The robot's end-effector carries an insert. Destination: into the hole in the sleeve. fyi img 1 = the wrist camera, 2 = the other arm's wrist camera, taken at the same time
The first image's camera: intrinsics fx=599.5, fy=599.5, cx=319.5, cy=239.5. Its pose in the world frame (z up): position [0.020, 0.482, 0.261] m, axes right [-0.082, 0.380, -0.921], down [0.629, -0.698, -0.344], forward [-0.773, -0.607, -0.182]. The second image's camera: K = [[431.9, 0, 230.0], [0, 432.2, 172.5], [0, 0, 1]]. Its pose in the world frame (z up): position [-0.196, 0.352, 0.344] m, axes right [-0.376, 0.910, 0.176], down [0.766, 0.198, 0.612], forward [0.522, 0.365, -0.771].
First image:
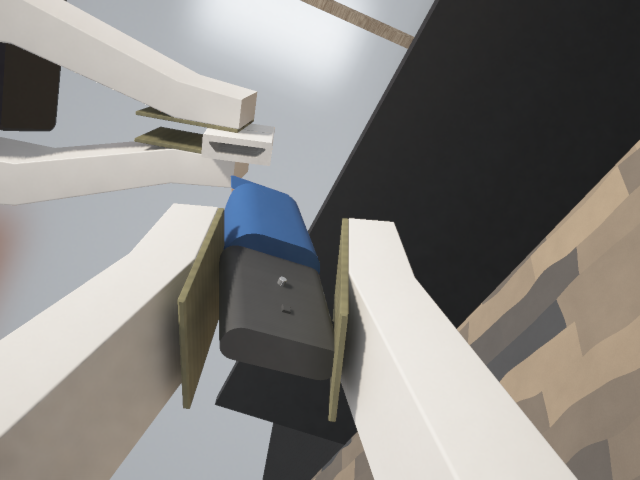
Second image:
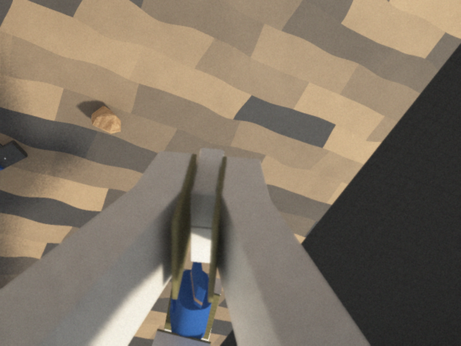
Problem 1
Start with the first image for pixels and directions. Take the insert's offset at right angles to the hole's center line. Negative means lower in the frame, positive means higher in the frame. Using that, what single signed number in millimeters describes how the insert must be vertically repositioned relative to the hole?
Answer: +4 mm
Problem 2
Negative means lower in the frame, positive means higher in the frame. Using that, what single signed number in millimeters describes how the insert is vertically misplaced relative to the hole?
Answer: -4 mm
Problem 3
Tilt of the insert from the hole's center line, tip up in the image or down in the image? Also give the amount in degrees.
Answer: Up, 9 degrees
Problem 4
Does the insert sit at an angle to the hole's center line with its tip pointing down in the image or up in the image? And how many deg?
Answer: Up, 9 degrees
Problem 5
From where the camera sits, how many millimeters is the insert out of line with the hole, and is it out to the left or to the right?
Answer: 7 mm, to the right
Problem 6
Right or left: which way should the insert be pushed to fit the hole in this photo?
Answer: It should be pushed to the left.
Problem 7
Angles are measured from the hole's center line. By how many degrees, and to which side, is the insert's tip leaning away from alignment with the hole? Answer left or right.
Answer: 6 degrees, left
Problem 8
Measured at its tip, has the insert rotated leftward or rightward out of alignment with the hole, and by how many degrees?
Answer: Leftward, 6°
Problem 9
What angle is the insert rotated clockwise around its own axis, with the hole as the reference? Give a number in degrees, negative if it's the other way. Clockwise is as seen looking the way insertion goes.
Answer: 15
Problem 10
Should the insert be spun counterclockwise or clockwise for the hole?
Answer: Counterclockwise
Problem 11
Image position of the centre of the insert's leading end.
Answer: (258,189)
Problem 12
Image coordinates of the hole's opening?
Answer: (236,150)
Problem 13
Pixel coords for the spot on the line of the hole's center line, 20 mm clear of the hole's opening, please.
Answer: (229,169)
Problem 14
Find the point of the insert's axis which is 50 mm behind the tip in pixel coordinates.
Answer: (277,321)
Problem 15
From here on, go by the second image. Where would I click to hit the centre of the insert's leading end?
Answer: (199,271)
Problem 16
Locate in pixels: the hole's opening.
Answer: (206,236)
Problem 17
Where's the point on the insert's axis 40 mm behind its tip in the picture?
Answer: (185,325)
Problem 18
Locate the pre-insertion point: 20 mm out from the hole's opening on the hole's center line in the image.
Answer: (205,282)
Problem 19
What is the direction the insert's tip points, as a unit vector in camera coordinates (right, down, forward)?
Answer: [0.18, -0.69, -0.70]
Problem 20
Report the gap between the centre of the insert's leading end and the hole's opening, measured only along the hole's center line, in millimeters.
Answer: 24 mm
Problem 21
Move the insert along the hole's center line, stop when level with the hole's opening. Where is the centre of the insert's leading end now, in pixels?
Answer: (200,217)
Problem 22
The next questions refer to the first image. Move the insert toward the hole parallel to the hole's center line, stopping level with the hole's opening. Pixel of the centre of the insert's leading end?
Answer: (263,163)
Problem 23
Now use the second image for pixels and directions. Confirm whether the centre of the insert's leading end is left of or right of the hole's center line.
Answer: Left
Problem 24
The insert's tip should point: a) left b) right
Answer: a
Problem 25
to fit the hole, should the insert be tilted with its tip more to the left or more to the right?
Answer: left
